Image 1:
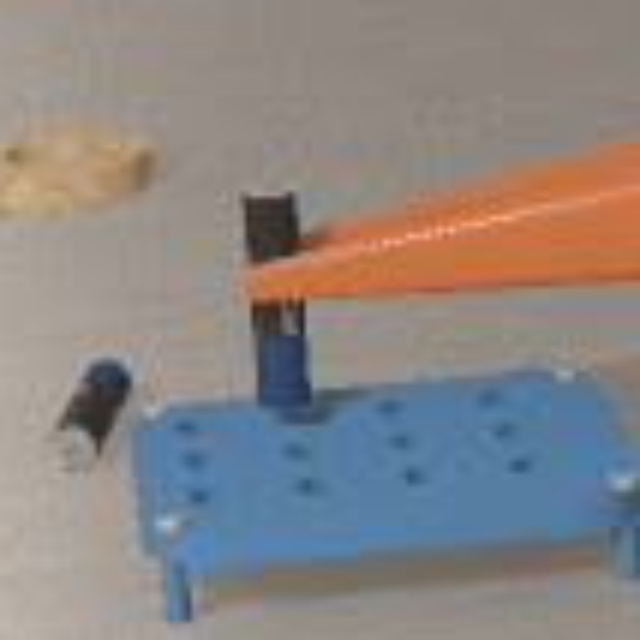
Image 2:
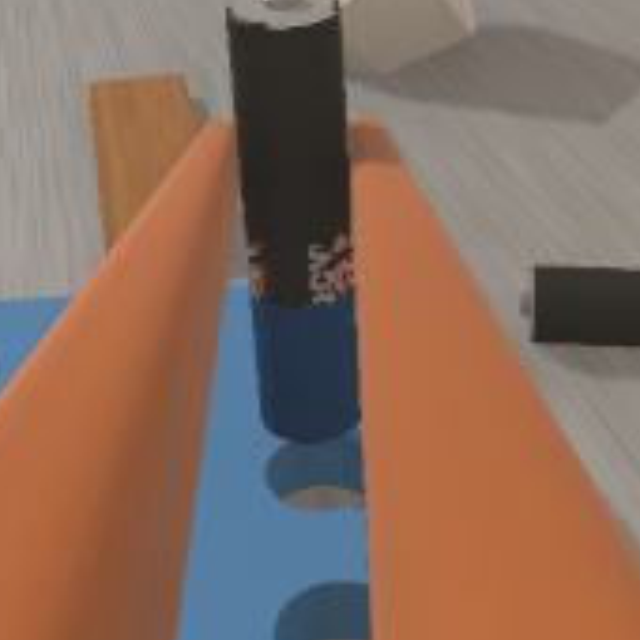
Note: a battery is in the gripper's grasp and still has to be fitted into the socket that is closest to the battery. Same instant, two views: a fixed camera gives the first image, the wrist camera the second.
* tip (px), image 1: (284, 402)
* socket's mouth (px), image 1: (307, 416)
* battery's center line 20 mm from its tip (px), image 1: (277, 306)
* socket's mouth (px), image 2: (322, 470)
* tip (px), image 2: (312, 412)
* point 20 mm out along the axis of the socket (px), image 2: (317, 293)
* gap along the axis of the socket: 3.7 mm
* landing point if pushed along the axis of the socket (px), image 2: (313, 443)
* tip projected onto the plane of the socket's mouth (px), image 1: (286, 419)

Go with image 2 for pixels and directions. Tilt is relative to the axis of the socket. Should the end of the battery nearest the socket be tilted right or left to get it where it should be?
left

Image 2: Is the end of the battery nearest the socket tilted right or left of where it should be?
right

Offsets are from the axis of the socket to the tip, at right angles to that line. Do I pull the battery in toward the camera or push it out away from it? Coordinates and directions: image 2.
Pull it in toward the camera, 4.2 mm.

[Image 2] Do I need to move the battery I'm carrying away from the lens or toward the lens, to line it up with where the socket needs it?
I need to move it toward the lens.

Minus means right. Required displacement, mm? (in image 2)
-0.8 mm

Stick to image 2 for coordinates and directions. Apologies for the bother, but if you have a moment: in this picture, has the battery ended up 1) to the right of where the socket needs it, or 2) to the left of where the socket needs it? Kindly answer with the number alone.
2

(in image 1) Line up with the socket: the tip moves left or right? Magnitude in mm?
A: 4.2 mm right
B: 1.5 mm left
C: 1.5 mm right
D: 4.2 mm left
A

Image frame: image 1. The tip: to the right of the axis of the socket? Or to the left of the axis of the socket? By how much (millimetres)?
left, 4.2 mm
